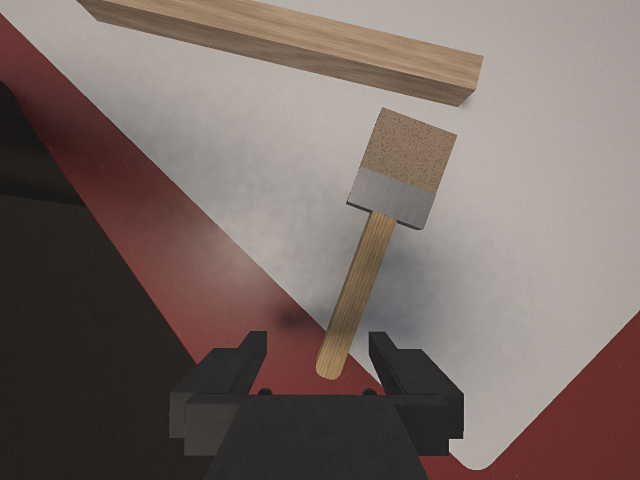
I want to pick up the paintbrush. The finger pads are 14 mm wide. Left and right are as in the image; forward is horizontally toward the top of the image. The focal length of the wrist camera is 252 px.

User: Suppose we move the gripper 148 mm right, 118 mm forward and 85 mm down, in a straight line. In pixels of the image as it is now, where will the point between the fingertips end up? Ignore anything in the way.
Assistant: (474, 180)

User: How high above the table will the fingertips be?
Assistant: -49 mm

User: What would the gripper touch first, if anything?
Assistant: The paintbrush
